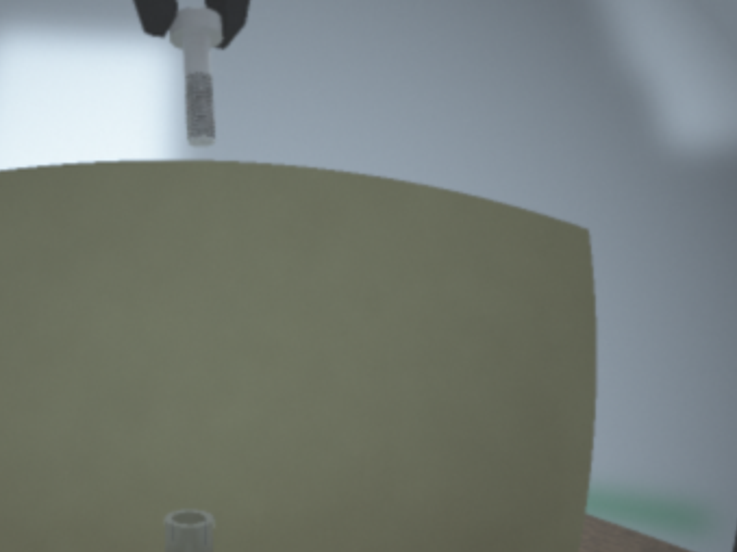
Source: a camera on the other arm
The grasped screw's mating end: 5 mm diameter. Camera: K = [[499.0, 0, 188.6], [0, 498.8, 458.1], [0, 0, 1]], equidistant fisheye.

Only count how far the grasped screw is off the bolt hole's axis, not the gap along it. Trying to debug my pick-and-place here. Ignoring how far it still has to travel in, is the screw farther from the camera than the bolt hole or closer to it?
Farther

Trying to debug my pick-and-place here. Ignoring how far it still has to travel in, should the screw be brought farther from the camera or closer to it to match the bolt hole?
Closer
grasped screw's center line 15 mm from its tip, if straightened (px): (201,71)
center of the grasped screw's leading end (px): (201,142)

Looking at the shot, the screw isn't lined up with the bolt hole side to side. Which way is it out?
Right

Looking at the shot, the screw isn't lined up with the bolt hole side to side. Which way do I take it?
Left
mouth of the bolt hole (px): (189,518)
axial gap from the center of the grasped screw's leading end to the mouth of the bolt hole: 65 mm
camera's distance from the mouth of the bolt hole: 8.7 cm
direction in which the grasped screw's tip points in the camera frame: [0.04, 0.96, 0.26]
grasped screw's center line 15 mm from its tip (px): (197,70)

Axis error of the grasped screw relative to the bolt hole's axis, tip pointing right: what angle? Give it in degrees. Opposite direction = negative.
2

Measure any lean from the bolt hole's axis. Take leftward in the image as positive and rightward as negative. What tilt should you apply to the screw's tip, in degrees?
2°
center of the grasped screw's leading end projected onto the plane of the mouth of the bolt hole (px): (200,512)
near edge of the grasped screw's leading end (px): (201,137)
